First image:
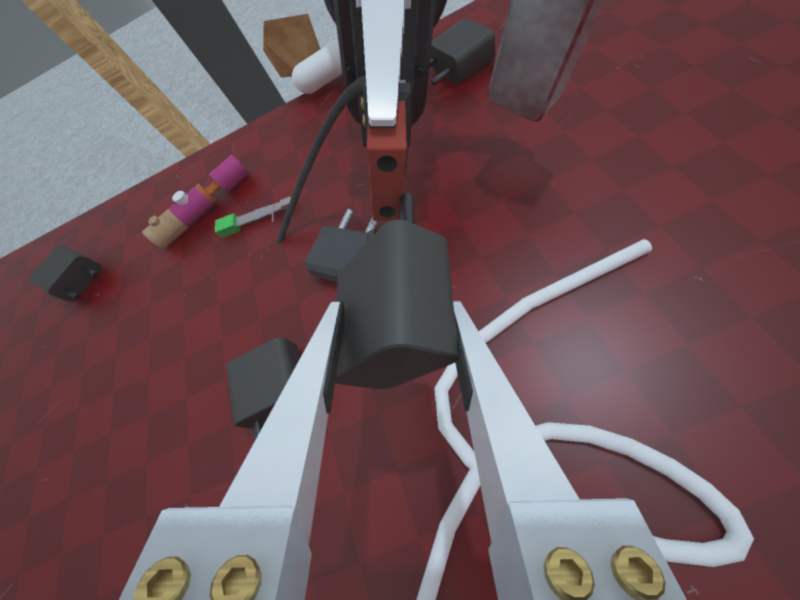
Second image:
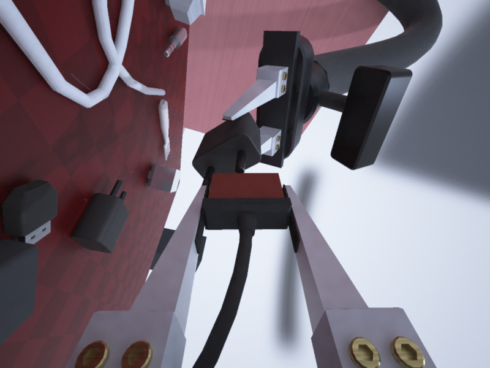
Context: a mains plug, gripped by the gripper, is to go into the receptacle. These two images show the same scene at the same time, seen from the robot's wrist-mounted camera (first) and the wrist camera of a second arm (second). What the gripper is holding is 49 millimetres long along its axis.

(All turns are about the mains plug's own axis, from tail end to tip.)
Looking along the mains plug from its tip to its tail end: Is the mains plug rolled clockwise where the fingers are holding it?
no
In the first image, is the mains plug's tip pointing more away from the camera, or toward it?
away
